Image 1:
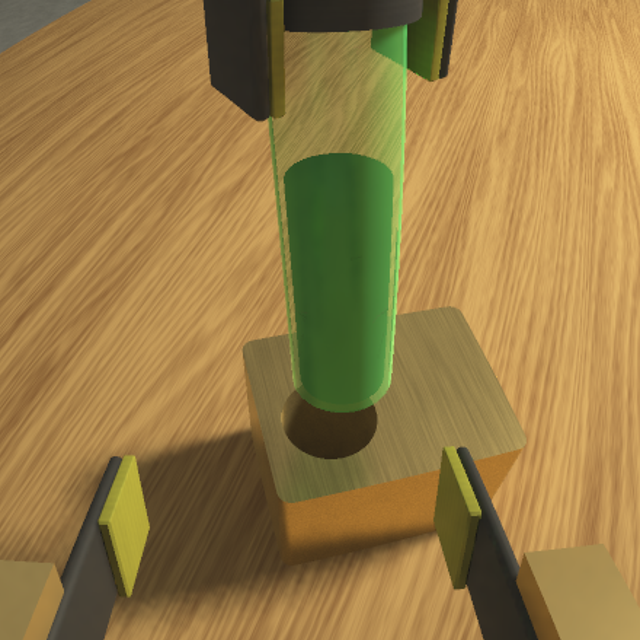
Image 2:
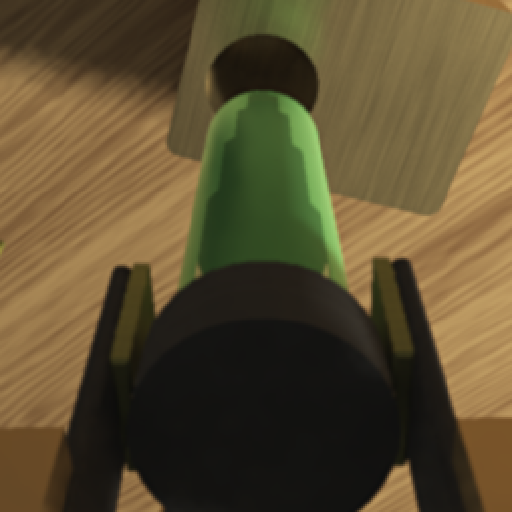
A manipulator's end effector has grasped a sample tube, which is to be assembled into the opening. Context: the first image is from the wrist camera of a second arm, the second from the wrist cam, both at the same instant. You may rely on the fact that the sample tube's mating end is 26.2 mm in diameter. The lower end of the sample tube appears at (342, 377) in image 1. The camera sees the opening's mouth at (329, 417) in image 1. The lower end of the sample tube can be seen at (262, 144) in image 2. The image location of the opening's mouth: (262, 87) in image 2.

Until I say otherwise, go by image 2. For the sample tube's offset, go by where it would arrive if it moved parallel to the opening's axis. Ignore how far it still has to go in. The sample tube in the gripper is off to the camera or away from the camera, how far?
Away from the camera, 4.4 mm.
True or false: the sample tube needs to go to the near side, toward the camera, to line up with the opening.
True
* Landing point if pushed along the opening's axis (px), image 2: (261, 103)
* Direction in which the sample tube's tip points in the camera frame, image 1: [0.08, 0.67, 0.74]
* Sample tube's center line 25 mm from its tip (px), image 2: (262, 181)
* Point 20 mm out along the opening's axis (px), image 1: (333, 377)
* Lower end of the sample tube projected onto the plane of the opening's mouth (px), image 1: (336, 428)
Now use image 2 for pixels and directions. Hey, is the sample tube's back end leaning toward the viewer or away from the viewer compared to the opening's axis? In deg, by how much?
7 degrees toward
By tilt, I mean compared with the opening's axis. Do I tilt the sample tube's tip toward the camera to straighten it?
Yes.
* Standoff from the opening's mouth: 25.1 mm
